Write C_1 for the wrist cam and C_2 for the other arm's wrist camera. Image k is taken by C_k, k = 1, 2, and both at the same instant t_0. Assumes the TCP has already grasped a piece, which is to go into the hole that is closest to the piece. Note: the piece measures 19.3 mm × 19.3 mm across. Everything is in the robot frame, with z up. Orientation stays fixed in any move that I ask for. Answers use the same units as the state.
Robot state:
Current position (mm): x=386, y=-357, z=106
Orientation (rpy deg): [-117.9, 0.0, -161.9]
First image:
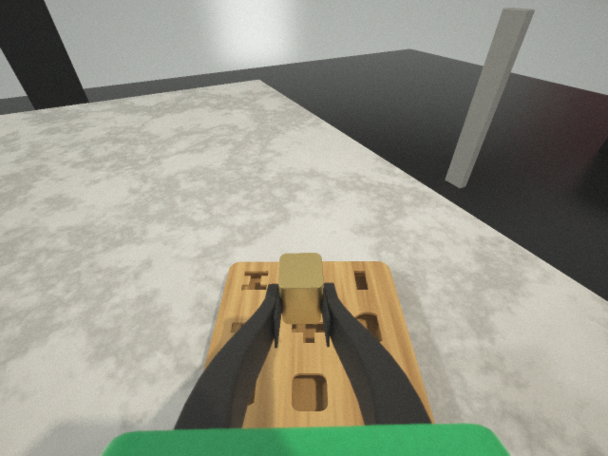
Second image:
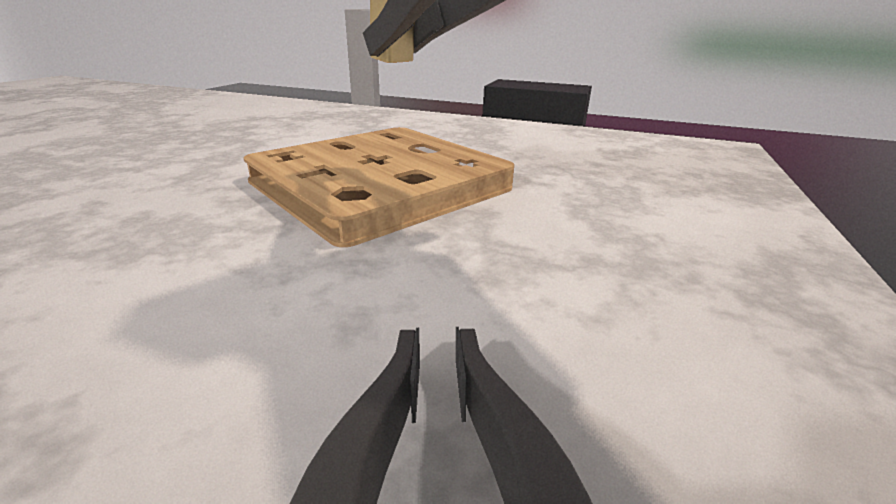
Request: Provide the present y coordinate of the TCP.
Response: -357
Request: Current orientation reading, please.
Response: [-117.9, 0.0, -161.9]
